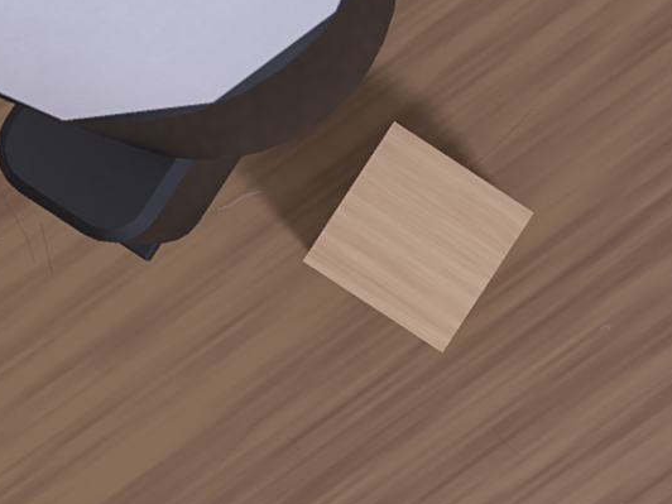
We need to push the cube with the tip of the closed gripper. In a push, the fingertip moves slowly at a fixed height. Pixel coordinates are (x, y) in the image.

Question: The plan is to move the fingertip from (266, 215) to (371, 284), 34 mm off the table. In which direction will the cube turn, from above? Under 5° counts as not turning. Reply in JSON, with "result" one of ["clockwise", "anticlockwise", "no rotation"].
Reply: {"result": "anticlockwise"}
